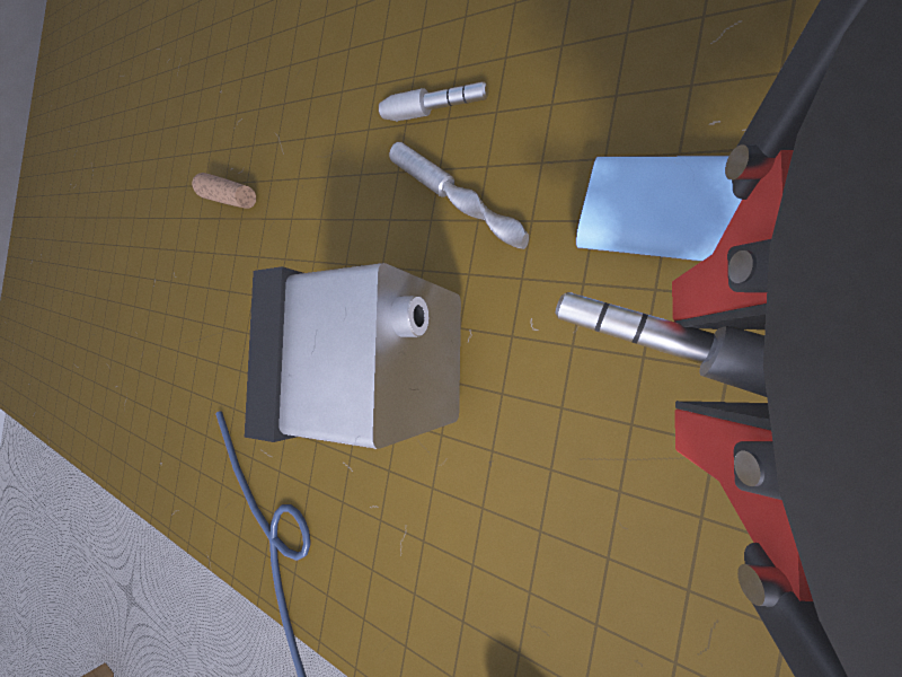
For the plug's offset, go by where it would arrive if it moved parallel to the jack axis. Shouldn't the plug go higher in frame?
No
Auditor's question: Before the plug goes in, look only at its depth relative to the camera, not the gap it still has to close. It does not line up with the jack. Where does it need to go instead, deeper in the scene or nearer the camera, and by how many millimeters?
Deeper in the scene, 6.1 mm
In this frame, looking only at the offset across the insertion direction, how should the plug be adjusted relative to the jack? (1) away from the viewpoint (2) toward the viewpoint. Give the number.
1
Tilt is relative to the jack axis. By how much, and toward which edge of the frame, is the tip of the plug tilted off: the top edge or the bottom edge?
20° toward the top edge
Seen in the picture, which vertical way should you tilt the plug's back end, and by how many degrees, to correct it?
Up, 20°
